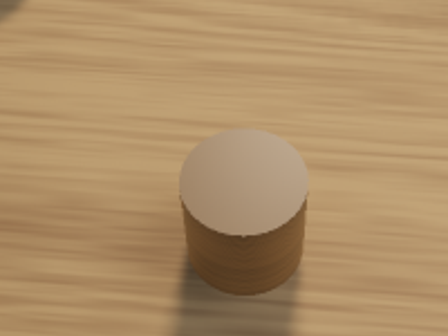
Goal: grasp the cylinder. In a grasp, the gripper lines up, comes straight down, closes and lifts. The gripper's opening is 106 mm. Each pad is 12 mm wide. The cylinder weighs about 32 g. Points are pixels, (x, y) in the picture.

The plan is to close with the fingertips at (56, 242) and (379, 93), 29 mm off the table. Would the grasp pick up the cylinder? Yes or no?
Yes
